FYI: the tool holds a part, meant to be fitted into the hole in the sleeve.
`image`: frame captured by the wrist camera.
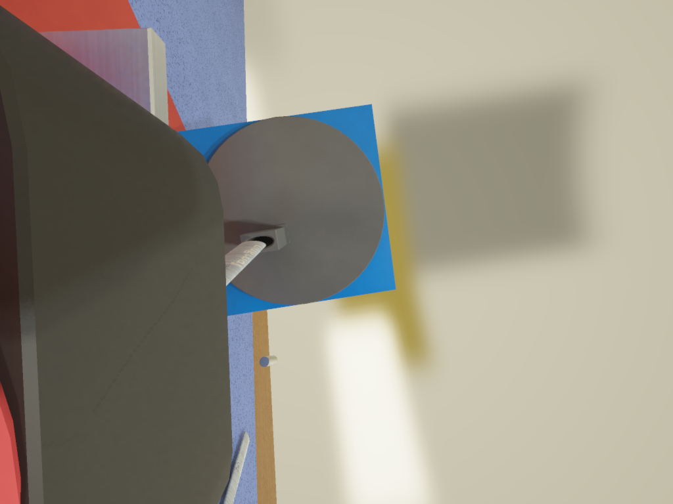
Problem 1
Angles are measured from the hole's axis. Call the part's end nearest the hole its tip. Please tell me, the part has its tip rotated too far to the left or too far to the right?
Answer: Too far to the right.

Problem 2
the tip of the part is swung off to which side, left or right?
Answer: right

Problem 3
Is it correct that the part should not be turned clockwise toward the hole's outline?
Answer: Yes

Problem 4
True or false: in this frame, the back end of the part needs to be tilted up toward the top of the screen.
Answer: True

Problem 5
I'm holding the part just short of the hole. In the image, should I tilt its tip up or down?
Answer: Down
